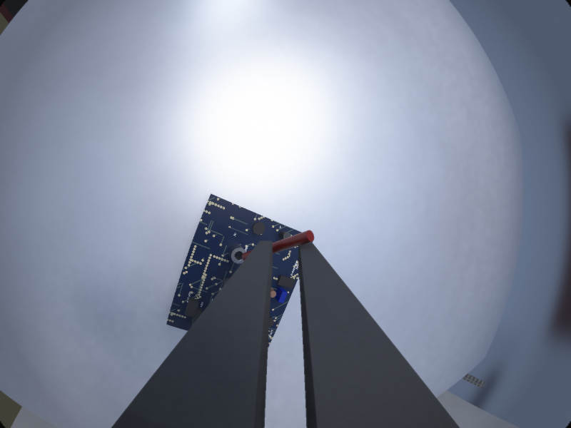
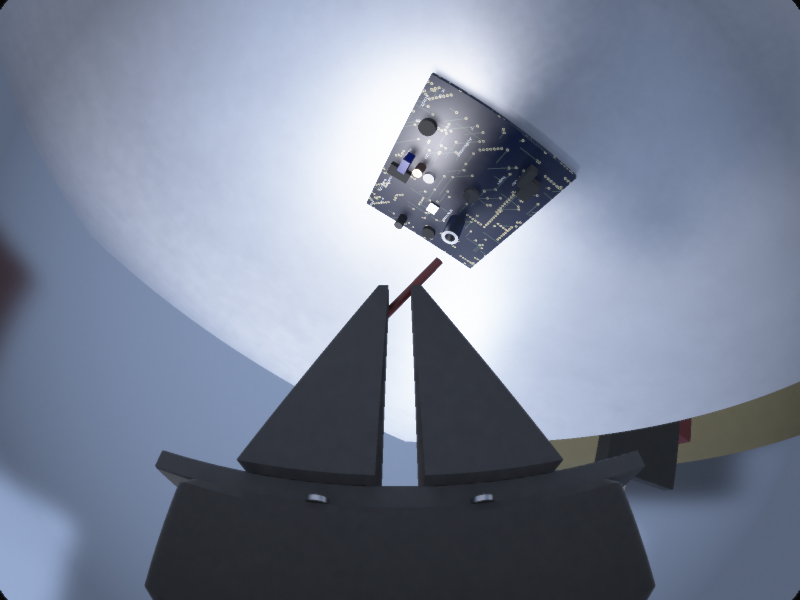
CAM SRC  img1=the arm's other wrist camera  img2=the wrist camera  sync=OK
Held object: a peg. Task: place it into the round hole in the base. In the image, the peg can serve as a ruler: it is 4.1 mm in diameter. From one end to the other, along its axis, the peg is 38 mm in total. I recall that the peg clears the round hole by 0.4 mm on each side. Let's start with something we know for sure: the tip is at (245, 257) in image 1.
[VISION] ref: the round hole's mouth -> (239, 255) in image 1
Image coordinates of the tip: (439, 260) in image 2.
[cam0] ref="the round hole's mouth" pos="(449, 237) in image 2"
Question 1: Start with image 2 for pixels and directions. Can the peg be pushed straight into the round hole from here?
Not yet. Tilt the peg's back end 21° to the right and 27° toward the viewer, pivoting on its tip. Shift the peg 2.6 mm toward the viewer. Then slide it straight in.
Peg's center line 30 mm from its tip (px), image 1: (292, 241)
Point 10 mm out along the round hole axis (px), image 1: (242, 260)
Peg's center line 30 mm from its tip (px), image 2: (394, 306)
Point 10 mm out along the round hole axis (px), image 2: (443, 251)
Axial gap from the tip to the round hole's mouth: 13.6 mm
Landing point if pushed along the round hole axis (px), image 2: (448, 241)
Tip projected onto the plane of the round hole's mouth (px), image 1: (240, 251)
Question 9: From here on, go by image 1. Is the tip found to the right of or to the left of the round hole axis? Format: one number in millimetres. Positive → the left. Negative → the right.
-0.6
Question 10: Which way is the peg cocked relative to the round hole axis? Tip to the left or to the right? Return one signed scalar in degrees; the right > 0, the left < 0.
-25
